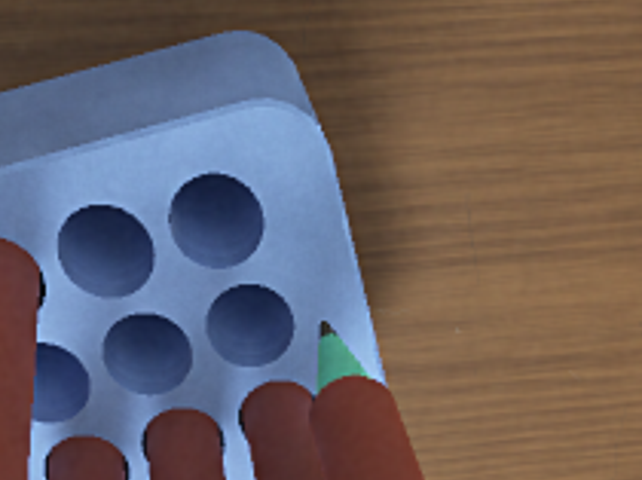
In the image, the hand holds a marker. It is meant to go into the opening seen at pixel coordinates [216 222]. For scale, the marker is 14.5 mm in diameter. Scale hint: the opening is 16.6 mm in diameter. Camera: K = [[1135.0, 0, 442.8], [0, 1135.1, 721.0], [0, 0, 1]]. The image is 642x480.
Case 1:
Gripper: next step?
Move the marker 14 mm to the left and 18 mm toward the viewer. Then push it straight in.
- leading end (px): [324, 324]
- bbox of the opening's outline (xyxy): [168, 173, 263, 268]
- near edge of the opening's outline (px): [202, 174]
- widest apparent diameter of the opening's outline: 98 px
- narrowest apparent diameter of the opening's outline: 93 px
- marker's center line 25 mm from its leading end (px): [345, 393]
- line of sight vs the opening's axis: 22°
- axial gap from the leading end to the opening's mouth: 10 mm
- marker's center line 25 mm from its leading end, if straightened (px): [345, 393]
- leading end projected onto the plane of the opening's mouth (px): [316, 300]
